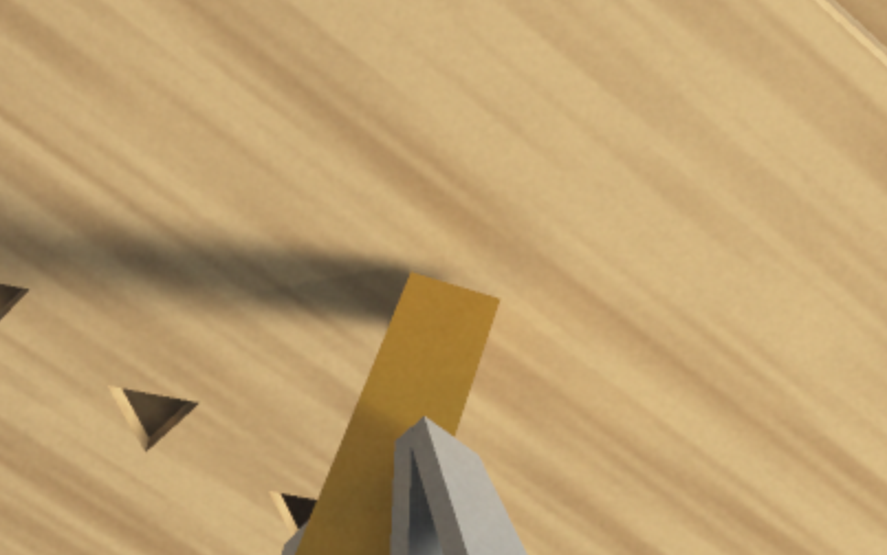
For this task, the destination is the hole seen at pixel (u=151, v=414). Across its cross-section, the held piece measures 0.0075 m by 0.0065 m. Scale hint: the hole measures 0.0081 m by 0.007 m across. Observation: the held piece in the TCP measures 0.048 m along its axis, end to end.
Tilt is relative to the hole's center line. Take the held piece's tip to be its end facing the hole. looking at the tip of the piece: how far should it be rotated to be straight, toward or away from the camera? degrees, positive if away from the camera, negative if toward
-3°
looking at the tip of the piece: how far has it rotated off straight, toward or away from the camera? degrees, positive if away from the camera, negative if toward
+3°
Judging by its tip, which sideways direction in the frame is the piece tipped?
Right
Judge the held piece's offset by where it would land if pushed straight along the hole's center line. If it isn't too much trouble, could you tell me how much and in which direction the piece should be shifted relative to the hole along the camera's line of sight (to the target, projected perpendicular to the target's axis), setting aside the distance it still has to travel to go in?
18.3 mm away from the camera
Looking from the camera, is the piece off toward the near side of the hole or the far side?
Near side
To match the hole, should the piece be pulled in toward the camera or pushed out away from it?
Pushed out
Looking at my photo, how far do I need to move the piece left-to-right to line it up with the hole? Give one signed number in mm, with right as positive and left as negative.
-23.3 mm
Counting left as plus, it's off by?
-23.3 mm
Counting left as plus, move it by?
23.3 mm
